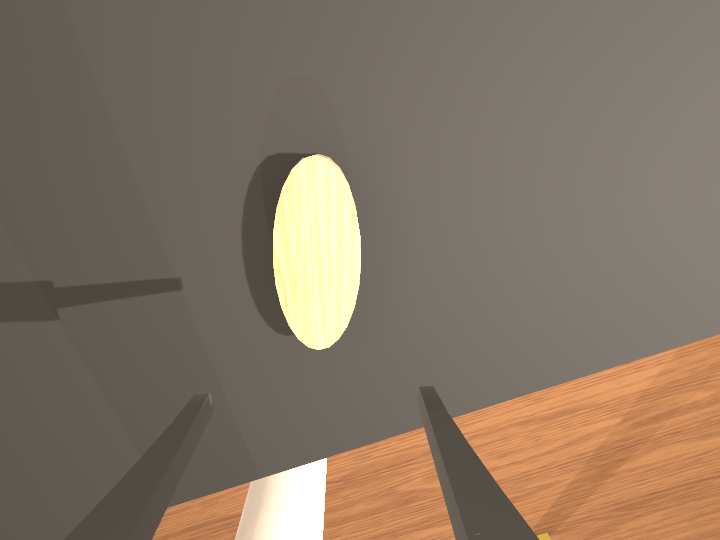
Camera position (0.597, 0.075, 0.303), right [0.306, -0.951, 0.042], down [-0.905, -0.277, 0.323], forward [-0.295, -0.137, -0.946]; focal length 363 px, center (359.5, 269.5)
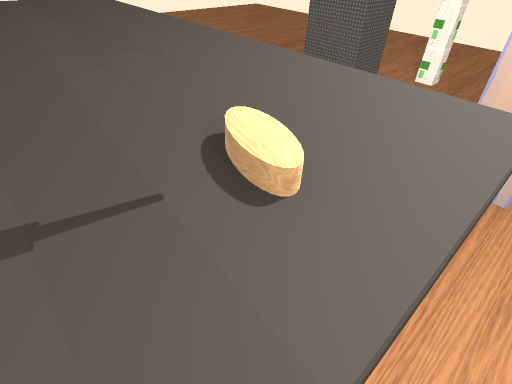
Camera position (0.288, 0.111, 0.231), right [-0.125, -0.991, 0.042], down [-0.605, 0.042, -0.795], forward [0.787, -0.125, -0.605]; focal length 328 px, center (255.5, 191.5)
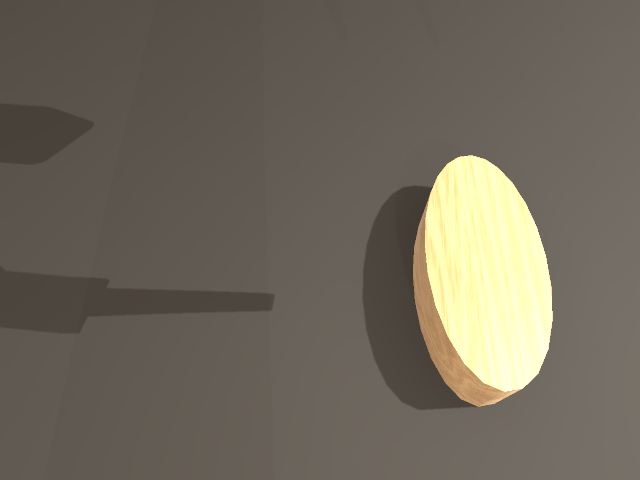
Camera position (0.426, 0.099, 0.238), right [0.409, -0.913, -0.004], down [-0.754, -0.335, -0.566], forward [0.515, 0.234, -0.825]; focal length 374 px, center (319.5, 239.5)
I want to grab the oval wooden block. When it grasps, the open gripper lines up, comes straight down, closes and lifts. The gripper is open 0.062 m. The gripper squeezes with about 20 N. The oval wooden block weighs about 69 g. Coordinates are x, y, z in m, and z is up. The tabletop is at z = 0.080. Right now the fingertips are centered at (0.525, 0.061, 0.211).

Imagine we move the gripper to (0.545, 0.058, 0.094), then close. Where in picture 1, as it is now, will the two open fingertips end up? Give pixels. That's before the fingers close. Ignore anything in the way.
(291, 244) and (396, 242)

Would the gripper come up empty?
Yes.

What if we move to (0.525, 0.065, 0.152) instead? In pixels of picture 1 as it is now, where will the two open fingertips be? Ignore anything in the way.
(248, 312) and (385, 308)
